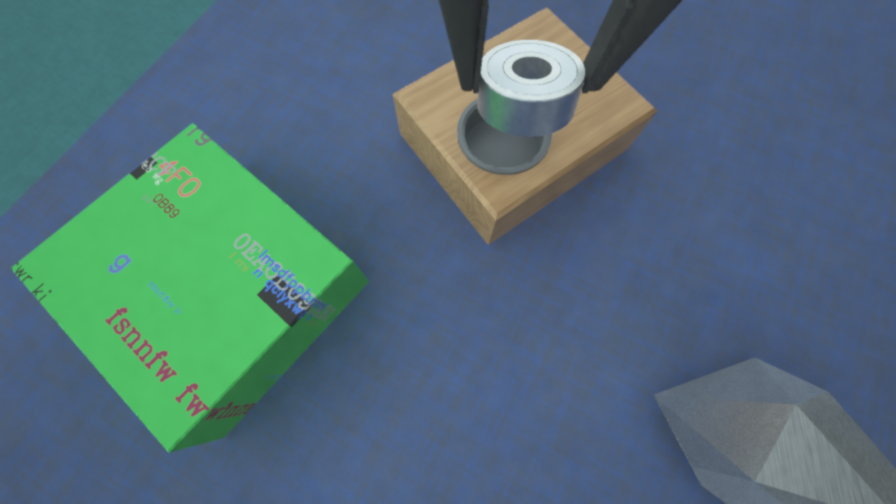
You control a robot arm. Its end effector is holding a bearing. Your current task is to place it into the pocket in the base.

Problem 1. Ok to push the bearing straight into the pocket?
No. Tilt the bearing's top 5° right and 13° to the near side, pivoting on its lower end. Shift the bearing 4.6 mm left and 7.0 mm to the far side. Then push it straight in.

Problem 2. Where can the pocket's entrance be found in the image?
[504, 130]

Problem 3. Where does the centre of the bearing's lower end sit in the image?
[525, 104]

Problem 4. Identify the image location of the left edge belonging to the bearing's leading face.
[478, 97]

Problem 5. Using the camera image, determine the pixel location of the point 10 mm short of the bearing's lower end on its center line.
[530, 72]

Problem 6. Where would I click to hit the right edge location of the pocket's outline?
[544, 139]

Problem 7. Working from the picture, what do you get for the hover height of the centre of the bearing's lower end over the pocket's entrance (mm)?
23.9

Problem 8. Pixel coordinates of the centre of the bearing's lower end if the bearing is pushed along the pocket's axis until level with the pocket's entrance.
[512, 149]
